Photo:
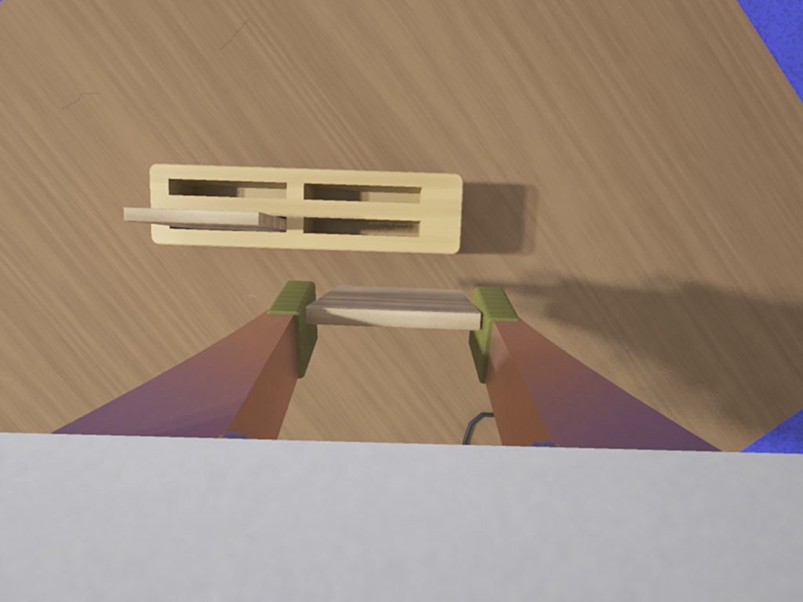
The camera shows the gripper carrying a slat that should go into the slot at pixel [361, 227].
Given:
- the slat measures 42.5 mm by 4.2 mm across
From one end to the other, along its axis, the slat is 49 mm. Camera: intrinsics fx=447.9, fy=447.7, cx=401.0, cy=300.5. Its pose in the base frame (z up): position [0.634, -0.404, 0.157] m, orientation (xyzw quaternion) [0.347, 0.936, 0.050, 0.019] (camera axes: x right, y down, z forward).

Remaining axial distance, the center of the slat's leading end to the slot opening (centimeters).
Can't tell exactly from nearly end-on: probably 1.00 to 2.80 cm. A look from the side would settle it.

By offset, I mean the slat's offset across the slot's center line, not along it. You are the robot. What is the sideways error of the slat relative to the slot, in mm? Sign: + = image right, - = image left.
+14.2 mm

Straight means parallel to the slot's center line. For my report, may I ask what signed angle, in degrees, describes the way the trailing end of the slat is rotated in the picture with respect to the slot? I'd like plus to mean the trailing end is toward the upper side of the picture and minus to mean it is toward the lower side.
-2.0°

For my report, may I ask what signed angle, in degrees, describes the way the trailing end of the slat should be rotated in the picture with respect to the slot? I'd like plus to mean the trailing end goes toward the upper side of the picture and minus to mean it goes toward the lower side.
+2.0°

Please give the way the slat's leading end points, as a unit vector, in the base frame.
[-0.04, -0.01, -1.00]

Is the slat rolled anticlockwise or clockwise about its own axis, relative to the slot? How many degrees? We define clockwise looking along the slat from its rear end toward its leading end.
0.0°
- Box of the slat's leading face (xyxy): [338, 285, 460, 301]
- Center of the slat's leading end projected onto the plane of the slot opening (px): [399, 289]
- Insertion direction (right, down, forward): [0.00, -0.11, 0.99]

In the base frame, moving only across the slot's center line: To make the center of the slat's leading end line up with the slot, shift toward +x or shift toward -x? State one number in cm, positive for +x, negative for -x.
-0.48

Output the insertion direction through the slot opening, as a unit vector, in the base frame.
[0.00, 0.00, -1.00]

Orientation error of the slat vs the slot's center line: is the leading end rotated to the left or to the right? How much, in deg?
Right, 1.5°
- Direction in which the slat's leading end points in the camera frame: [0.03, -0.14, 0.99]

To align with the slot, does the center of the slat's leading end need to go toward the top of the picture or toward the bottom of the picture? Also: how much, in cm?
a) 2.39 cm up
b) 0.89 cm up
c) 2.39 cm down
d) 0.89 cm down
a
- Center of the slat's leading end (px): [399, 293]
